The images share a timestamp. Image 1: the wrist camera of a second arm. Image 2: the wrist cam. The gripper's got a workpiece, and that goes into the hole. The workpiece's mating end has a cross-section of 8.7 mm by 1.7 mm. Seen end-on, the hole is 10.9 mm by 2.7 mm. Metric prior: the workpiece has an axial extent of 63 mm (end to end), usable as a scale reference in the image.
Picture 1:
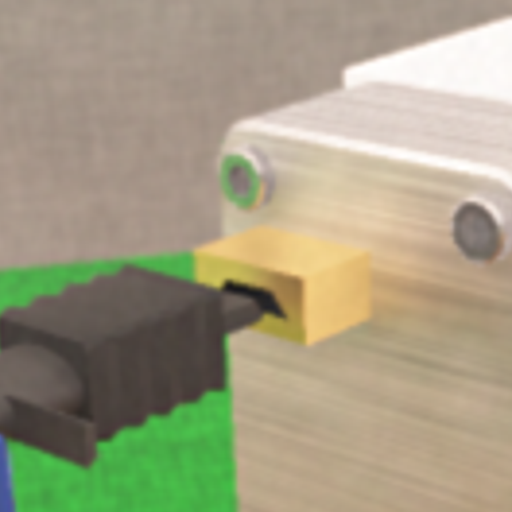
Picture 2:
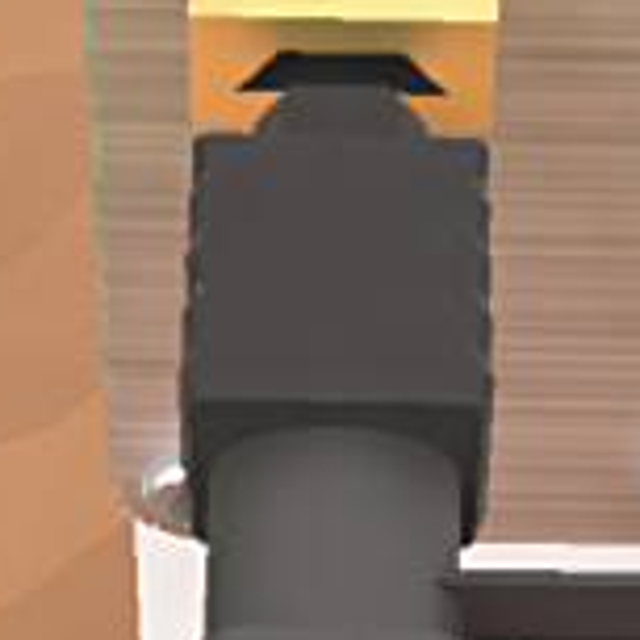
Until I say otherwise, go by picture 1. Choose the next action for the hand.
It's lined up and straight, so guide it straight in.
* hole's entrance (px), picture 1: [249, 297]
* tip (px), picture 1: [237, 302]
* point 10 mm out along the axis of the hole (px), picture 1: [179, 325]
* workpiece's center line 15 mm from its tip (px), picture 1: [129, 345]
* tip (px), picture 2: [341, 96]
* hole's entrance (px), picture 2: [342, 73]
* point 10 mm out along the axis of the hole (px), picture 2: [339, 208]
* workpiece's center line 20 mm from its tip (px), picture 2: [336, 382]
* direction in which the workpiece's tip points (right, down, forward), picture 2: [0.01, -0.78, 0.63]
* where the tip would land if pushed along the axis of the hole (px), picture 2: [342, 73]
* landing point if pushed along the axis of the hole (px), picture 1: [249, 297]
